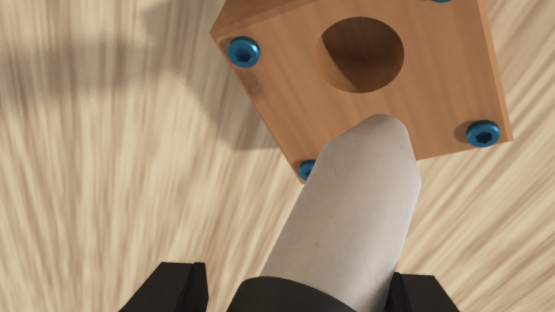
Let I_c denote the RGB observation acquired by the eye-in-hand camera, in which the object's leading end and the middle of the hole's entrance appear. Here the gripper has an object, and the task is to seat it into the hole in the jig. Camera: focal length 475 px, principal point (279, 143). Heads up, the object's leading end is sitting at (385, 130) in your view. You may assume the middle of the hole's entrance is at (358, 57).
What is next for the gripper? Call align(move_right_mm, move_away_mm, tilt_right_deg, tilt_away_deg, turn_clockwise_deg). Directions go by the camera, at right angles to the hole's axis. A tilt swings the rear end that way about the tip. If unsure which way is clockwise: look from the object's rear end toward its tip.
align(-5.0, -3.3, 15, -5, 0)
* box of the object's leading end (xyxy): [363, 113, 407, 146]
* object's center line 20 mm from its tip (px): (347, 225)
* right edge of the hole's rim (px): (404, 57)
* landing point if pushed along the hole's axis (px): (384, 71)
